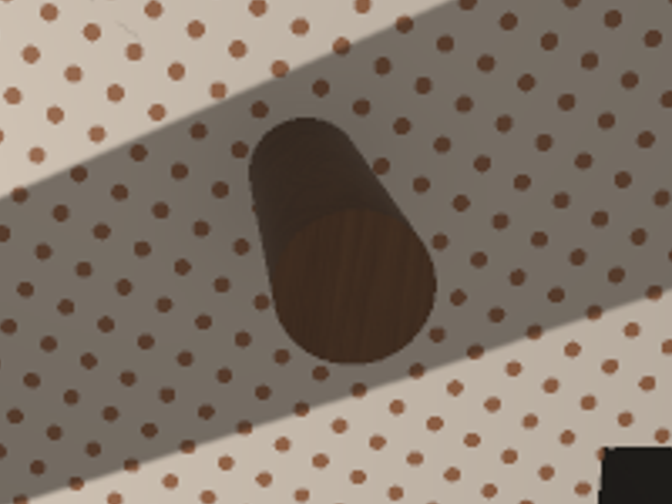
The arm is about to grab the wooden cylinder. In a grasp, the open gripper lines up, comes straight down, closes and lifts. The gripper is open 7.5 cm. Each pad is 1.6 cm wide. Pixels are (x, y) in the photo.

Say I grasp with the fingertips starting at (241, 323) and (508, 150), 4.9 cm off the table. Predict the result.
It's held firmly, and lifts cleanly.
